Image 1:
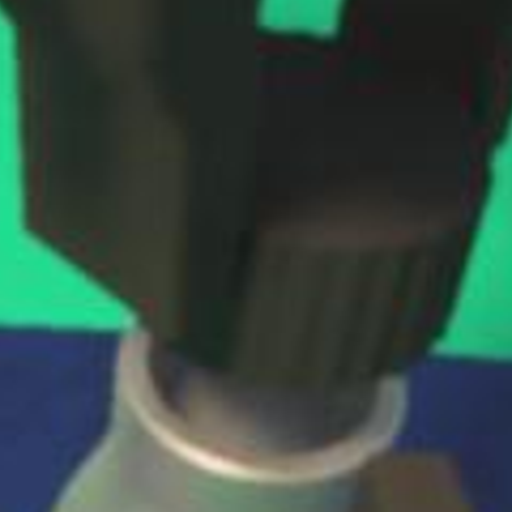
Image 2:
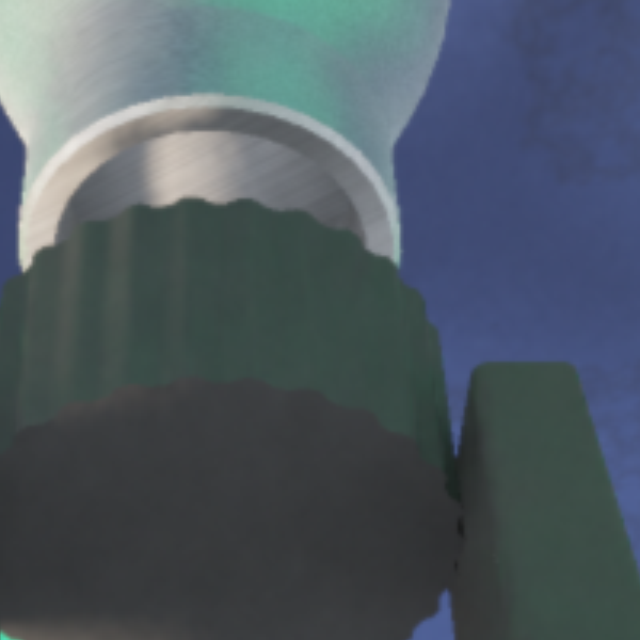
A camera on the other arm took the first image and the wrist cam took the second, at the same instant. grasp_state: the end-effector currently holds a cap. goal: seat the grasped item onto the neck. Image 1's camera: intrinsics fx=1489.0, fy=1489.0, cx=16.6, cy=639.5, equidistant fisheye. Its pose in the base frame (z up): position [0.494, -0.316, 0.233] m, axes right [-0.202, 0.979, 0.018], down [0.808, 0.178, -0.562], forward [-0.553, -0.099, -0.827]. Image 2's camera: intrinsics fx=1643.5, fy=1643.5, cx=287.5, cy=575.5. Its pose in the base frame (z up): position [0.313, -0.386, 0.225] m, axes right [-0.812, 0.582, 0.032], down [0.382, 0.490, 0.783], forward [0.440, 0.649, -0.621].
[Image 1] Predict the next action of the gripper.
It's lined up and straight, so push it straight on.
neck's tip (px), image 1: (264, 366)
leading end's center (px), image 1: (283, 267)
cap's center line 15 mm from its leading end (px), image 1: (304, 156)
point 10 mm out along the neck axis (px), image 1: (277, 302)
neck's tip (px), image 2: (210, 261)
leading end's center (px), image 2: (211, 382)
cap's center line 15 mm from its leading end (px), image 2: (212, 522)
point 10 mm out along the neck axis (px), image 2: (211, 340)
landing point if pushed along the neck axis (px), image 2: (210, 259)
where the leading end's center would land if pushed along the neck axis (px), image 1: (263, 365)
